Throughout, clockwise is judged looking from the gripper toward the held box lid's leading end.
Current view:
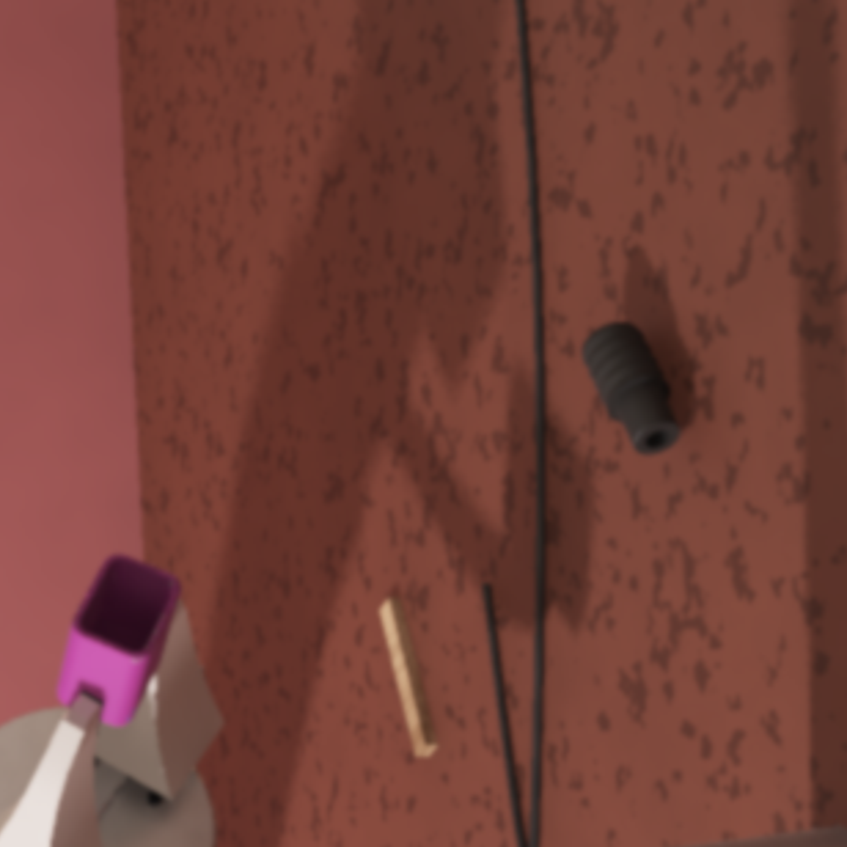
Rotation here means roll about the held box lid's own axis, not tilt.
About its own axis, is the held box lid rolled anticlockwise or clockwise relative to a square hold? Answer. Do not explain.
Clockwise
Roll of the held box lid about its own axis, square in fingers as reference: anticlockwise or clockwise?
Clockwise
